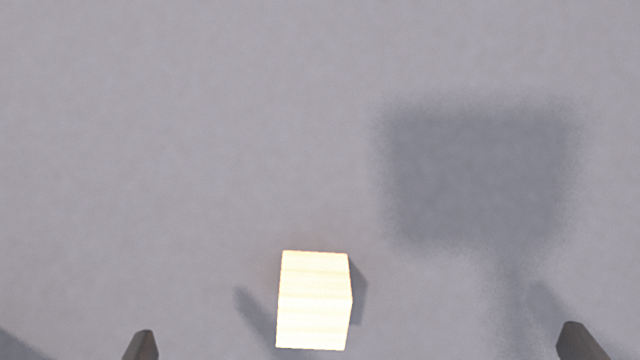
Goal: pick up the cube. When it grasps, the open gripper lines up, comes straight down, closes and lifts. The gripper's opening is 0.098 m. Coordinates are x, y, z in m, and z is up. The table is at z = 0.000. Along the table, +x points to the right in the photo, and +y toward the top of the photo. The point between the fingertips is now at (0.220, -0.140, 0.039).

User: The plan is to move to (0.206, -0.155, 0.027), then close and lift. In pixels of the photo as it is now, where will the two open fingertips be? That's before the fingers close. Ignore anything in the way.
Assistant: (131, 345) and (476, 338)

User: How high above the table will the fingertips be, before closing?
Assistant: 0.027 m

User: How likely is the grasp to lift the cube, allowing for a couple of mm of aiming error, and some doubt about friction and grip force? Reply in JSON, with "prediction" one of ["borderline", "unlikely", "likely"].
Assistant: {"prediction": "unlikely"}

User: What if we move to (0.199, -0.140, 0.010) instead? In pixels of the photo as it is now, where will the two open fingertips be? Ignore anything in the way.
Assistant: (116, 263) and (442, 258)

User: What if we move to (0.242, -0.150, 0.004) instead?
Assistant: (264, 277) and (565, 271)

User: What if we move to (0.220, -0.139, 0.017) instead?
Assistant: (182, 278) and (525, 272)
